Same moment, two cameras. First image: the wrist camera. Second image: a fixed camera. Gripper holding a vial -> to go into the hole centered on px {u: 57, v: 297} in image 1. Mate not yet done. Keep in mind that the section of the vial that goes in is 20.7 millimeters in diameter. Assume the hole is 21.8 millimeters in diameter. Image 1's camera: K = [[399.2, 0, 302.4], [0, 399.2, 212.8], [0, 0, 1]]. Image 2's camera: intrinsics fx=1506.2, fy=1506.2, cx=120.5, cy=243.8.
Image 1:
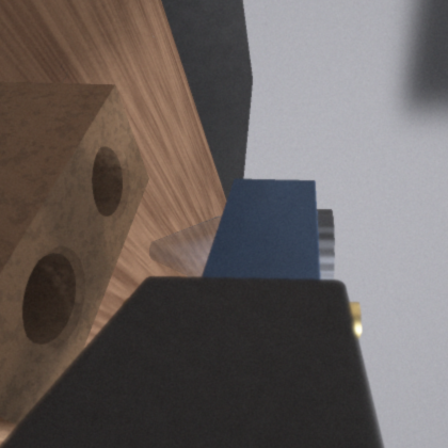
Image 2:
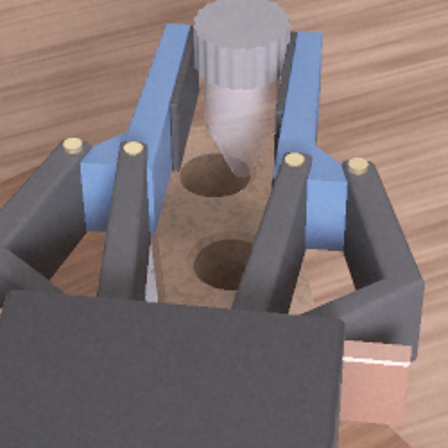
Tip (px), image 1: [152, 250]
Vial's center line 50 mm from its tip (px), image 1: [326, 254]
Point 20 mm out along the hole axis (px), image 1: [139, 299]
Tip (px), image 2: [241, 171]
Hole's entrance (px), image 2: [231, 260]
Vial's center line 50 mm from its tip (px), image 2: [241, 25]
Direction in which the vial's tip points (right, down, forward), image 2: [0.05, 0.75, 0.66]
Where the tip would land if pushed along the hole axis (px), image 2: [241, 216]
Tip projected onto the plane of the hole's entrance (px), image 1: [93, 249]
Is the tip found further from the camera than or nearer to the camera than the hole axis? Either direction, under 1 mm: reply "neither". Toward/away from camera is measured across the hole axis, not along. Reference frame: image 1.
Further
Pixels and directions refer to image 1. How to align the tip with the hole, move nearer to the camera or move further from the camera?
Nearer
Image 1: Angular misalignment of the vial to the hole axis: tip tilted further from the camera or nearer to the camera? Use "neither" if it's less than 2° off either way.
neither
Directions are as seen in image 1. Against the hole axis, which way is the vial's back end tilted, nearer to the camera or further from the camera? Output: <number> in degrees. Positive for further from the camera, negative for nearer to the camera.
0
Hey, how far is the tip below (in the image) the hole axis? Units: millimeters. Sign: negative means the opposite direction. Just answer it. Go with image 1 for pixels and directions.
-12.8
